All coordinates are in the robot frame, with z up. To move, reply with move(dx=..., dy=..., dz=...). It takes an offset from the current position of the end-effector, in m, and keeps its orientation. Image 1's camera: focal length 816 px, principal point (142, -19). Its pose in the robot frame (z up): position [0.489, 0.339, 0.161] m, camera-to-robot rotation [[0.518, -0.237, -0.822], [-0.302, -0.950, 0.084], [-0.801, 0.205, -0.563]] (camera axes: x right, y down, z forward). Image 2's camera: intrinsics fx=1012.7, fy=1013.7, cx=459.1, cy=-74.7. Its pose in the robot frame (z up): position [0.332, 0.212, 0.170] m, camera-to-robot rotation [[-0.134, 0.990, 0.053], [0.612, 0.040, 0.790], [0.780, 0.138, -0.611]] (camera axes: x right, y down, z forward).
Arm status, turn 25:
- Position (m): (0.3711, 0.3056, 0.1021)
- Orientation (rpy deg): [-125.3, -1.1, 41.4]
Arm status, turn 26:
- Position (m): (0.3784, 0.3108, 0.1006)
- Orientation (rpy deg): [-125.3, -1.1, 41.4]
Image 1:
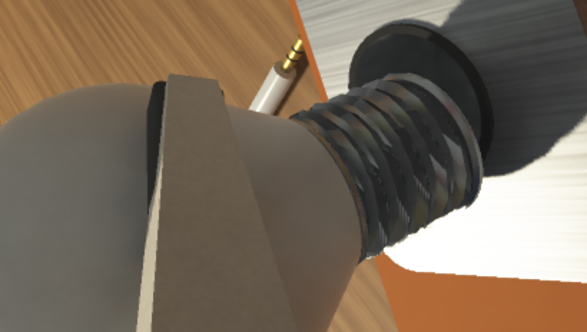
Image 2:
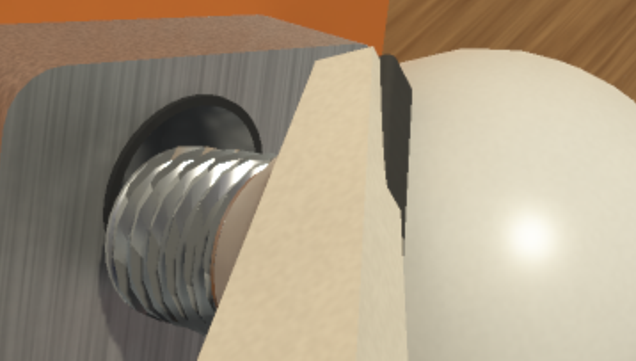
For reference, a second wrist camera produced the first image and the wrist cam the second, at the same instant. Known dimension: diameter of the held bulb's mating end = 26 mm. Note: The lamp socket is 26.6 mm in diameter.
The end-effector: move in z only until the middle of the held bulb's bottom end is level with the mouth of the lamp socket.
move(dx=0.0000, dy=0.0000, dz=-0.0046)
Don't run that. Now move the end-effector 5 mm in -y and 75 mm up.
move(dx=0.0000, dy=-0.0050, dz=0.0750)
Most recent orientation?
[-125.3, -1.1, 41.4]
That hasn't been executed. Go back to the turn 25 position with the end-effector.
move(dx=-0.0073, dy=-0.0052, dz=0.0015)
